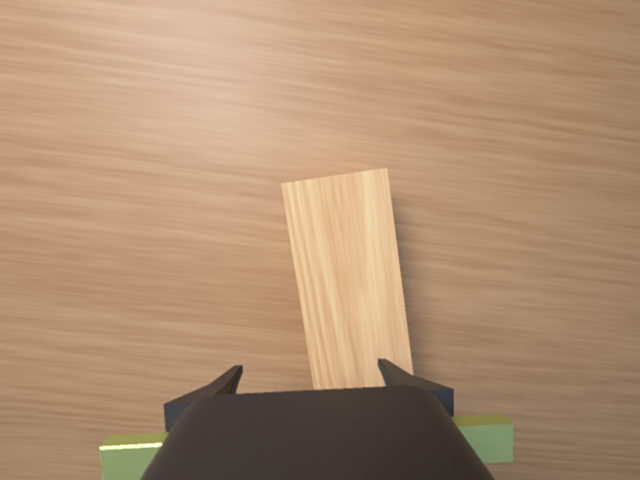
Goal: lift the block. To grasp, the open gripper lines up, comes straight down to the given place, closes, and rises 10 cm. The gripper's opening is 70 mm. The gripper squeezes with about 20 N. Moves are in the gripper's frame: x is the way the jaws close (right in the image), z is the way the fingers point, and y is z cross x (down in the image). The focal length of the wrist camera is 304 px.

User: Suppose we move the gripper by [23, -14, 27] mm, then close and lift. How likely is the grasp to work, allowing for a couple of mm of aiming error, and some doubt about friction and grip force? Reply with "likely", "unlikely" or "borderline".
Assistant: borderline

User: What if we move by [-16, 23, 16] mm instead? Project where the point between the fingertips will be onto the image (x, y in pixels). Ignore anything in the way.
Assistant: [283, 390]

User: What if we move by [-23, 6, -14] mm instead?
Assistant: [263, 394]
